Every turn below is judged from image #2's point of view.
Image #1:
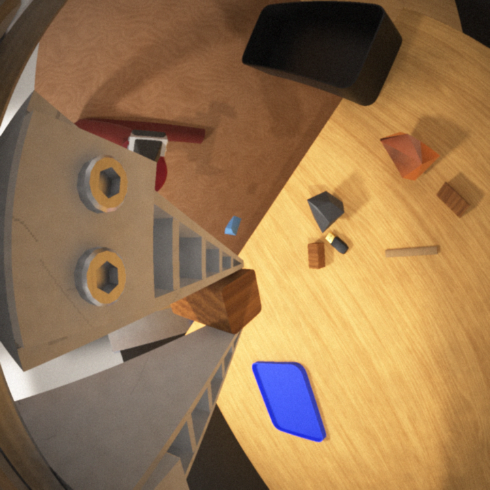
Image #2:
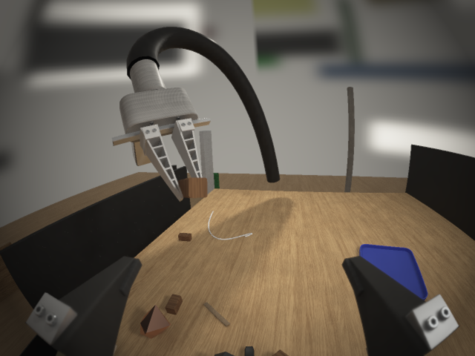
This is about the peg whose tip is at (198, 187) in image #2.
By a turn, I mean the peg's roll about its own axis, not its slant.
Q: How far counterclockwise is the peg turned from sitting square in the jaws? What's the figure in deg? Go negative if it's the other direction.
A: -18

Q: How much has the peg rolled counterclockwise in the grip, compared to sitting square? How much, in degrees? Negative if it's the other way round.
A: -18

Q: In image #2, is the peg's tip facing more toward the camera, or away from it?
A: toward
